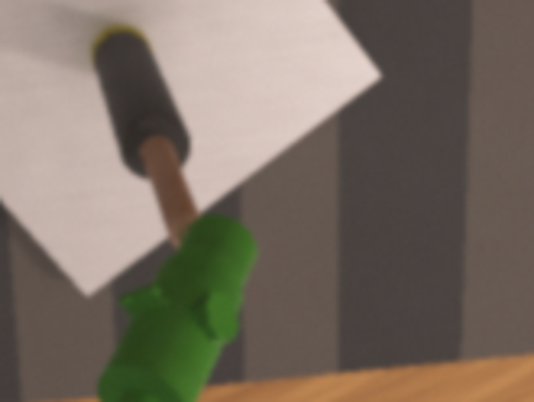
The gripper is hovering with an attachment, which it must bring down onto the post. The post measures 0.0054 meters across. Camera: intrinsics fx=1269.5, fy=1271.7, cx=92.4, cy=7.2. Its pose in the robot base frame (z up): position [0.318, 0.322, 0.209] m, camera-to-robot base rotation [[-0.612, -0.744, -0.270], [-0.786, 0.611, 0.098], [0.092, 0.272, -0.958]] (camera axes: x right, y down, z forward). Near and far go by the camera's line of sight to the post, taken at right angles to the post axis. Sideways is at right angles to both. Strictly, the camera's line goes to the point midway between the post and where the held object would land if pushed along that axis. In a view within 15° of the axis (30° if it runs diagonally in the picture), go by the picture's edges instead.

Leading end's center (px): [222, 242]
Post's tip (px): [188, 235]
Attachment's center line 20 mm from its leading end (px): [173, 339]
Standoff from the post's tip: 3 mm
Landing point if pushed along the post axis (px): [218, 233]
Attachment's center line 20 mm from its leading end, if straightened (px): [252, 314]
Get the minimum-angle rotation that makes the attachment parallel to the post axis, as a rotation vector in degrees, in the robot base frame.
[31, -6, 0]
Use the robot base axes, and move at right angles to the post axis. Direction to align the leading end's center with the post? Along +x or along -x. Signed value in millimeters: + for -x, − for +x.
-3
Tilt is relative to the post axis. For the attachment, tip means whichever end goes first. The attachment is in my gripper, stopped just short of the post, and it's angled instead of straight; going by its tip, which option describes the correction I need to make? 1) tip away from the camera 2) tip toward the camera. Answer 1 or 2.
1
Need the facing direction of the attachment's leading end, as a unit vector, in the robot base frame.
[-0.10, -0.52, -0.85]
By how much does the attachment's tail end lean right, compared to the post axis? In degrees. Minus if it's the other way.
-32
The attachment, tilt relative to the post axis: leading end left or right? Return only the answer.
Right
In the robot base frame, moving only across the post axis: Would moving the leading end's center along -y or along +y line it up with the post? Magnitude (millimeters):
4 mm +y
